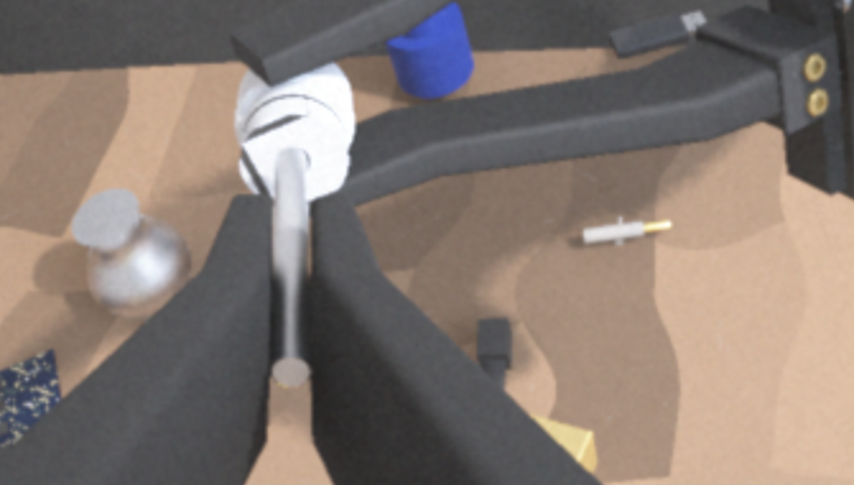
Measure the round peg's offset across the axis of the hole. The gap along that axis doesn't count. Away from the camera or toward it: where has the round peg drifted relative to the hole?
Toward it
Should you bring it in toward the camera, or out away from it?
Out away from it
